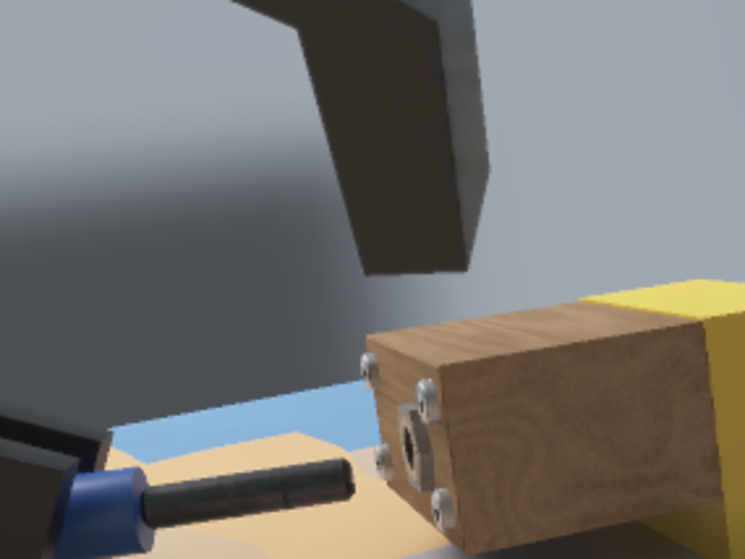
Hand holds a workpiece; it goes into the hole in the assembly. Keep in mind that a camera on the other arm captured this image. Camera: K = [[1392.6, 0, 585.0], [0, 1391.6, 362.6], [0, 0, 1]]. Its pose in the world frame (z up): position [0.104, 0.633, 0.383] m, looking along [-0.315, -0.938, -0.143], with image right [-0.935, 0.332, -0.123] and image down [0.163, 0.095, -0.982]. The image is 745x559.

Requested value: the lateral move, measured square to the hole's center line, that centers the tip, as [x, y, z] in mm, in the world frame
[0.0, 1.1, 3.1]
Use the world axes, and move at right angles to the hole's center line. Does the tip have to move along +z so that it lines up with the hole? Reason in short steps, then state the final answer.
Move toward the bottom of the picture ≈ -2.8 mm, along [0.00, 0.20, -0.98]
Move to the far side ≈ -1.7 mm, along [0.00, -0.98, -0.20]
z: -2.8 × -0.98 + -1.7 × -0.2 = 3.1 mm
So: Yes
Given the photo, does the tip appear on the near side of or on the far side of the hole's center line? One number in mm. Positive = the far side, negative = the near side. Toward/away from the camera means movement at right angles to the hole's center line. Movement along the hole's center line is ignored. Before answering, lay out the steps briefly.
Tip at [352, 478], hole at [409, 448]
Gap along the axis ≈ 8.6 mm
Pushed straight in, it lands at [410, 467]
Its miss has a component of 2.1 px to the far side
Scale that way ≈ 1.26 px/mm
Offset = 2.1 / 1.26 = 1.7 mm
So: 1.7
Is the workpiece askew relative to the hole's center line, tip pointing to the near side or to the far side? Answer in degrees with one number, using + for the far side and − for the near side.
-13
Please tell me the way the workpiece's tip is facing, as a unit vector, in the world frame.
[-0.97, 0.23, 0.01]
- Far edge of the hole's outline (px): [405, 448]
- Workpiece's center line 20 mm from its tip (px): [213, 498]
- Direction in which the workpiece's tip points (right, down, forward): [0.99, -0.14, 0.09]
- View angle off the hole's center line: 79°
